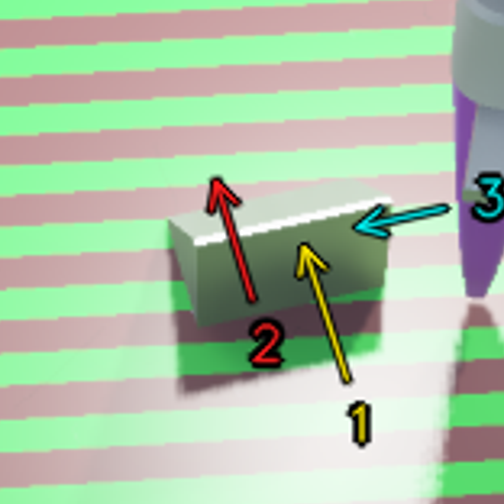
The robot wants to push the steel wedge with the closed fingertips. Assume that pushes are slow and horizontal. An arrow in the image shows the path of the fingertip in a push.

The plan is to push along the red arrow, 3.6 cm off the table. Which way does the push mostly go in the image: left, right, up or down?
up

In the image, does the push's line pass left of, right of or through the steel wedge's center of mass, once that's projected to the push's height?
Left of it

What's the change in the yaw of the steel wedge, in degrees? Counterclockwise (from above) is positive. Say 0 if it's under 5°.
-43
